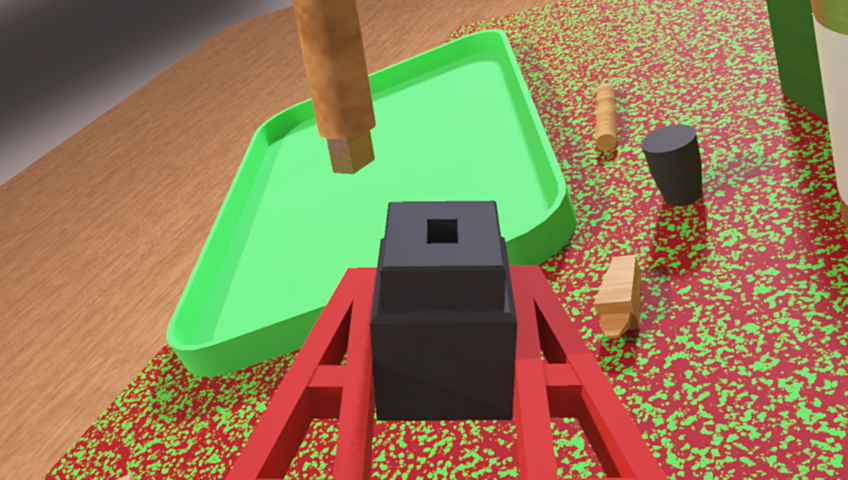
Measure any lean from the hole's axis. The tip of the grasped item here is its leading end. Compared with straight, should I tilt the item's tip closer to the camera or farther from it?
Farther from the camera.

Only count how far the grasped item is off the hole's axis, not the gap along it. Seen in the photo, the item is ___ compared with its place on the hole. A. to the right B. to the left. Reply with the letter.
B

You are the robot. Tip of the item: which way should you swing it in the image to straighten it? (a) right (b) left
b

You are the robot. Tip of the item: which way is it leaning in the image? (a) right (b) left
a

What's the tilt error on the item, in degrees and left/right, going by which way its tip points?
6° right

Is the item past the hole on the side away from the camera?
Yes

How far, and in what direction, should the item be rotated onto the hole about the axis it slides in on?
26 degrees counterclockwise

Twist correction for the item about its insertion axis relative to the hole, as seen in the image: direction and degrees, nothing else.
counterclockwise 26°
